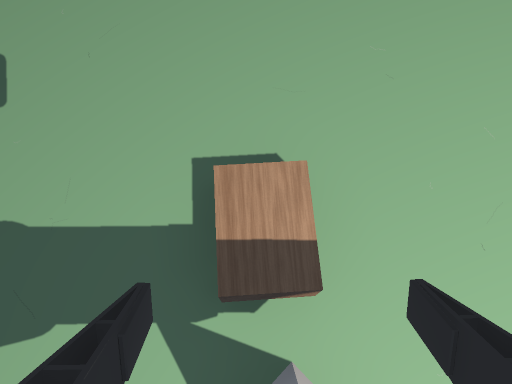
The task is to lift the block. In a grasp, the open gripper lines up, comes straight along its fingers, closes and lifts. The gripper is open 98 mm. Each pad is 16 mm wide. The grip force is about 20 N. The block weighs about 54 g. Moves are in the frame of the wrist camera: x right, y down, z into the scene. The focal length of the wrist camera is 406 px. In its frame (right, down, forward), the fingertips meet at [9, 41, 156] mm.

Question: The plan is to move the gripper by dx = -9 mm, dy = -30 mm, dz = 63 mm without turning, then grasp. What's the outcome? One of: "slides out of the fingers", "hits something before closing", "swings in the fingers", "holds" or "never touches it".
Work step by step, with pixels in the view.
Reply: Open fingertips: [165, 214] and [347, 212]
Their height above the table: 16 mm
Way in: clear.
The fingers overlap it by 18 mm from their tips.
Width at the pads: 50 mm
Once gripped, the pads press on it head-on.
Weight: about 54 g
Center of mass: [264, 231]
The pads can hold that.
Answer: holds

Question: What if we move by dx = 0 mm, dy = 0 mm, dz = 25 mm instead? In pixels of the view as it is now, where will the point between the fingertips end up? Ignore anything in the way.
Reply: [277, 285]

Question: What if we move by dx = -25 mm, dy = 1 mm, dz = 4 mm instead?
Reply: [215, 299]

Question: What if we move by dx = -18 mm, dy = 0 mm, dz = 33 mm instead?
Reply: [236, 280]

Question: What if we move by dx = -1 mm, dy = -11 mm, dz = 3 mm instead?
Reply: [276, 270]
